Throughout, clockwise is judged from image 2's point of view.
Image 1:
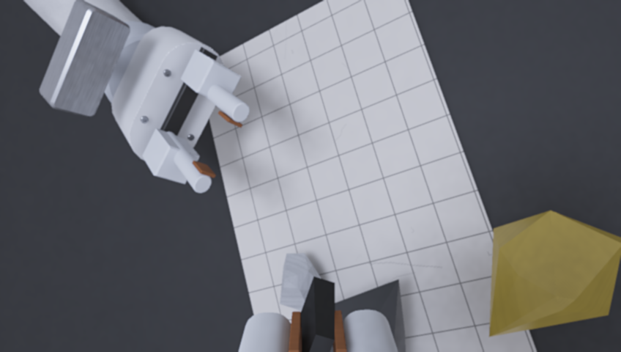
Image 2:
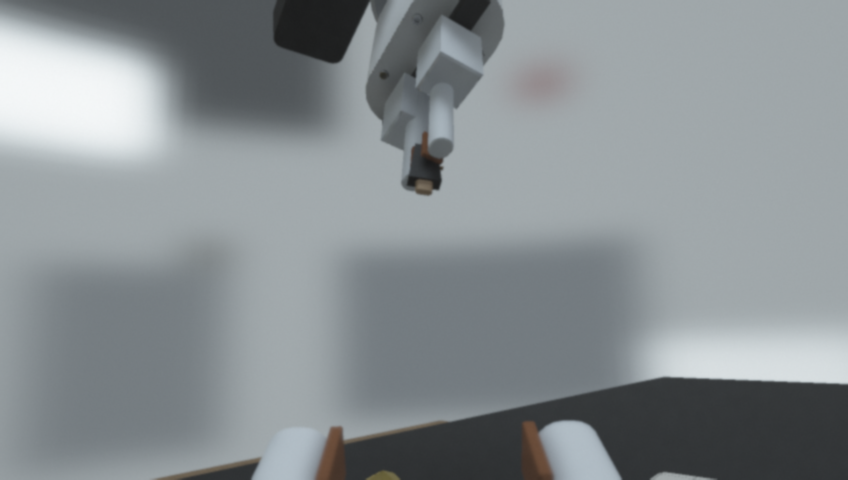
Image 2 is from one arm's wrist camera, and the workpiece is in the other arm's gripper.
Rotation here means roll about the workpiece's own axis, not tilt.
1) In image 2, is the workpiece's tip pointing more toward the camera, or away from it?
toward

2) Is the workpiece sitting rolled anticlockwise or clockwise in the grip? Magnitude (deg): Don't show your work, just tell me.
19.8° anticlockwise
